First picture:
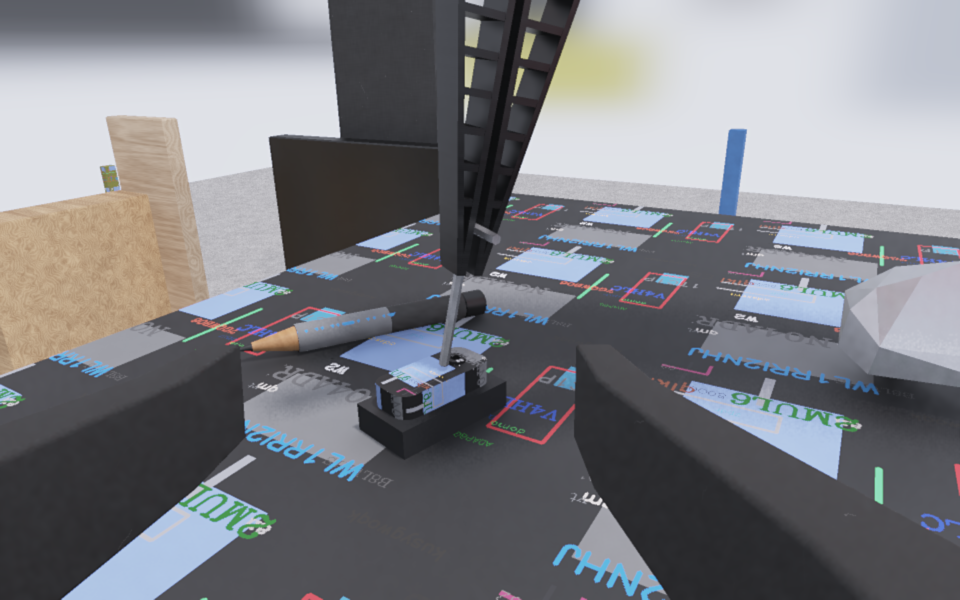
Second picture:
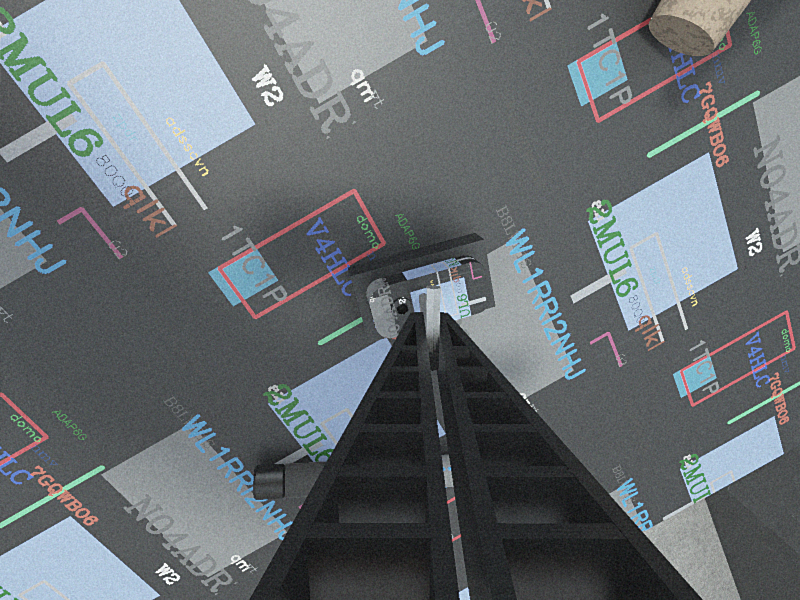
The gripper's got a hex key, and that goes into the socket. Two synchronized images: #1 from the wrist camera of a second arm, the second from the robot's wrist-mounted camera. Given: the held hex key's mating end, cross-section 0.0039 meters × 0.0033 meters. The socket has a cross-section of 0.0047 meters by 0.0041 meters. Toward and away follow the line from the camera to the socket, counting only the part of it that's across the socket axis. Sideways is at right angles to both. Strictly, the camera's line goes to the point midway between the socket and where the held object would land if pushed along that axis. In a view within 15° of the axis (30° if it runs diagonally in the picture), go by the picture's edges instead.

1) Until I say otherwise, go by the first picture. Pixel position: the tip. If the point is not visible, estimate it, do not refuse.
[443, 365]
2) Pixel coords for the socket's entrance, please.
[455, 357]
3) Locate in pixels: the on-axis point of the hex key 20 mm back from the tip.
[451, 317]
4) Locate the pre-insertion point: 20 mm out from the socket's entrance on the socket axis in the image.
[454, 311]
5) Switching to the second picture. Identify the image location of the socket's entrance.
[402, 309]
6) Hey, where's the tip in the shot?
[423, 297]
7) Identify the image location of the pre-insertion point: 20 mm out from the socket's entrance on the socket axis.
[413, 331]
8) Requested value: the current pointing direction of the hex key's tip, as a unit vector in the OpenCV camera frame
[0.01, -0.30, 0.96]
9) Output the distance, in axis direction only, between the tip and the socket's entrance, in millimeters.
0
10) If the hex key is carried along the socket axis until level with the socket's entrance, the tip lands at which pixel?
[423, 297]
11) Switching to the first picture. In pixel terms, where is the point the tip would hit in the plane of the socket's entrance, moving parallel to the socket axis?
[443, 366]
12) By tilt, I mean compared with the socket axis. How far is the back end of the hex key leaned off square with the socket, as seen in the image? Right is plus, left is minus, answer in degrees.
11°
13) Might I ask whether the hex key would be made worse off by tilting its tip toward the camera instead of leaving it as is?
Yes
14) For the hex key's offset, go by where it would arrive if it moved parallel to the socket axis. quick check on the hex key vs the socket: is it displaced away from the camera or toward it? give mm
toward the camera, 7 mm
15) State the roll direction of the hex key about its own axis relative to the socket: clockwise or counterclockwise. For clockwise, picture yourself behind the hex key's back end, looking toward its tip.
clockwise
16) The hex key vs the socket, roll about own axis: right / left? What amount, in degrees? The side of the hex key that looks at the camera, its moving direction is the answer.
13° left
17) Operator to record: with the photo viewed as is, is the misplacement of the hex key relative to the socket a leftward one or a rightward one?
Leftward
